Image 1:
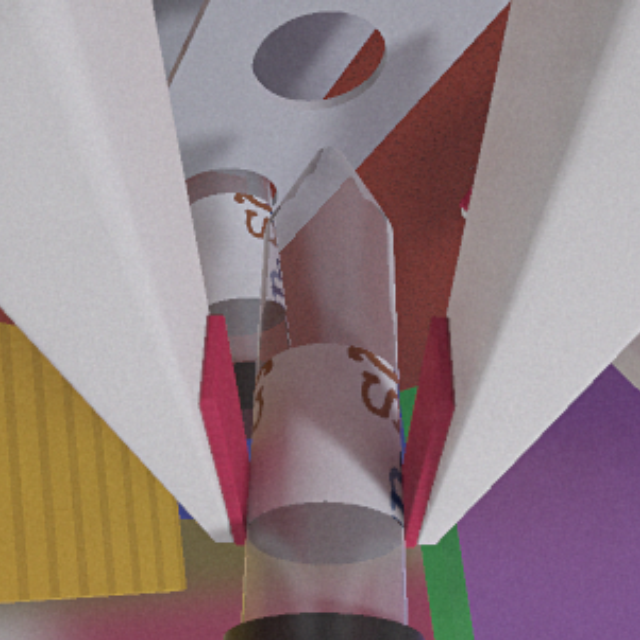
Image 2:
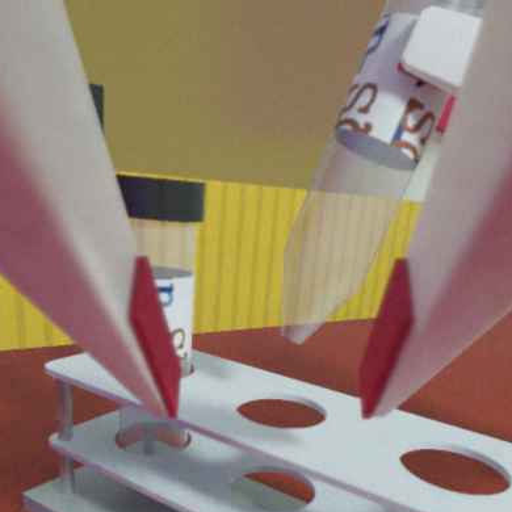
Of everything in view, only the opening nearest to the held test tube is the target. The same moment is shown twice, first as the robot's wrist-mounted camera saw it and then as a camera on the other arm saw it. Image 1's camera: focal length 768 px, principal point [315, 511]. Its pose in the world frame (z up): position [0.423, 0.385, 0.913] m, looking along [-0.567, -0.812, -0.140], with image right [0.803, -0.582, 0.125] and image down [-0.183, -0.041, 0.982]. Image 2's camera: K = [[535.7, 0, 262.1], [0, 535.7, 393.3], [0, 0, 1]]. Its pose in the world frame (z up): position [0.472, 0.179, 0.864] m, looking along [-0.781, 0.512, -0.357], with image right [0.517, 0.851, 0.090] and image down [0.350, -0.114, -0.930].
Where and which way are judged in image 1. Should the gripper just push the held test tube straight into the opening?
No. Swing the held test tube's back end 6 deg to the right and 18 deg away from the viewer, pivoting on its leading end. Then guide it straight in.
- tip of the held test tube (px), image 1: [329, 159]
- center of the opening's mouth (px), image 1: [319, 65]
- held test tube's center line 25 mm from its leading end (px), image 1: [328, 256]
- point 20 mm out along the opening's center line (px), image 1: [332, 156]
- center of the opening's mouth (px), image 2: [281, 409]
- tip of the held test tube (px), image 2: [291, 340]
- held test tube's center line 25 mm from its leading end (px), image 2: [328, 255]
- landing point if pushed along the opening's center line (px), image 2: [283, 408]
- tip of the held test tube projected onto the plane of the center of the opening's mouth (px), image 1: [315, 63]
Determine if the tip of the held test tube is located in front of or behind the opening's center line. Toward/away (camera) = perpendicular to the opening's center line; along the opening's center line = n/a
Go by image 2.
behind
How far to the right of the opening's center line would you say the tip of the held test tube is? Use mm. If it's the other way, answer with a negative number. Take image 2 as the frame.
+0.6
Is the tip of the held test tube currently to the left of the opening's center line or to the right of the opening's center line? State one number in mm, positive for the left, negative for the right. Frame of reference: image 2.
-0.6
